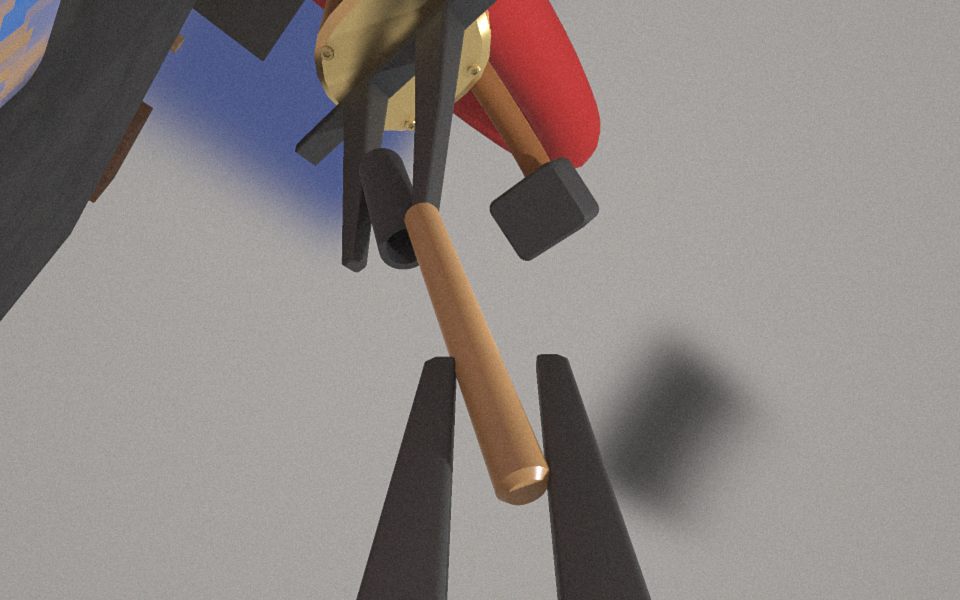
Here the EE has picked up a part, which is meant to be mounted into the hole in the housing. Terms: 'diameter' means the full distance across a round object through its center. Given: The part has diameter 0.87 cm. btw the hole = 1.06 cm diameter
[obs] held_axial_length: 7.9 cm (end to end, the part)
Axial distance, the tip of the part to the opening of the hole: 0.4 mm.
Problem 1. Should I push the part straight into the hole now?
No. Move the part 6.1 mm to the left and 7.6 mm further from the camera. Then guide it straight in.
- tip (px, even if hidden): (421, 216)
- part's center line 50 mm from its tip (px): (474, 355)
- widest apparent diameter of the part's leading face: 25 px
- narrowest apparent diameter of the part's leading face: 21 px
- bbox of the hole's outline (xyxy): [385, 229, 426, 264]
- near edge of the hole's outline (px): (400, 230)
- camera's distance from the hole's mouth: 14.8 cm
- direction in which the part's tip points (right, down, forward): [-0.27, -0.61, 0.74]
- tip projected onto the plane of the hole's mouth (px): (420, 215)
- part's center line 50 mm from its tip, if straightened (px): (474, 355)
